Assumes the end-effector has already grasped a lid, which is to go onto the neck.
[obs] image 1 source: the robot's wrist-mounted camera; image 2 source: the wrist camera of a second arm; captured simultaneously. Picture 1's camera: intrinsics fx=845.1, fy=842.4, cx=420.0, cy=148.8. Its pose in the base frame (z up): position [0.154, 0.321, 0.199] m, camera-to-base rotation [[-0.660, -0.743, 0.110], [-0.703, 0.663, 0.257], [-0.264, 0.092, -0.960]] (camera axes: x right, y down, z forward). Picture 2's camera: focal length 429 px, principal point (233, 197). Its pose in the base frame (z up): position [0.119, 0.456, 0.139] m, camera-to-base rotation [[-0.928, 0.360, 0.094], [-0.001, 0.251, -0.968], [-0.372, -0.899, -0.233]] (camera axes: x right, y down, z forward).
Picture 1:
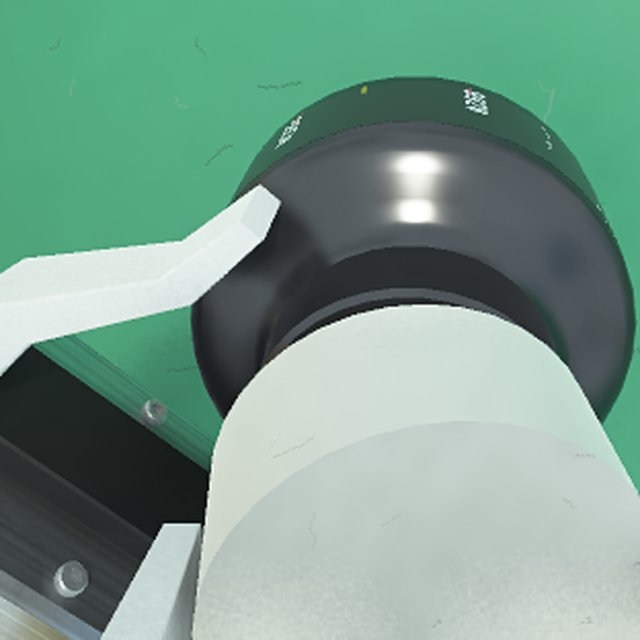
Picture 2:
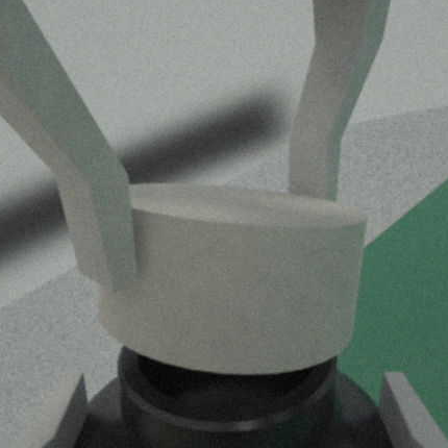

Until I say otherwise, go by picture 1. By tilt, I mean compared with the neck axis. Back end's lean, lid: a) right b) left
a

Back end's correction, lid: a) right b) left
b

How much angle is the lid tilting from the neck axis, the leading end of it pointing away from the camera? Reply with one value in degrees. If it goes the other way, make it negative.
+1

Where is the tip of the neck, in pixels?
(409, 431)

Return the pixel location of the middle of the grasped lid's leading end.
(407, 472)

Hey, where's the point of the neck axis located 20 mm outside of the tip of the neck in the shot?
(405, 545)

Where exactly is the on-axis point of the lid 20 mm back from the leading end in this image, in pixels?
(433, 600)

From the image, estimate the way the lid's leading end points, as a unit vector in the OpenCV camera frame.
[-0.15, -0.33, 0.93]

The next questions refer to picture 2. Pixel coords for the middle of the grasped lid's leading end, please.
(225, 308)

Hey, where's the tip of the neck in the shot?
(227, 344)

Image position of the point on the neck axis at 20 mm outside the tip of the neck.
(225, 254)

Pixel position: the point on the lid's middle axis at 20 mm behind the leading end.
(234, 211)

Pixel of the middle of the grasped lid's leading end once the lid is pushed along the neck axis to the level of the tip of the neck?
(226, 344)

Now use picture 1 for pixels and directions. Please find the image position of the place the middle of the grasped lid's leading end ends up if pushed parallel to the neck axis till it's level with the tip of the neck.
(409, 430)

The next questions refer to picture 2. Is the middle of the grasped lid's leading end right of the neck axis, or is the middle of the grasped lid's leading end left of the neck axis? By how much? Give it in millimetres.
0 mm
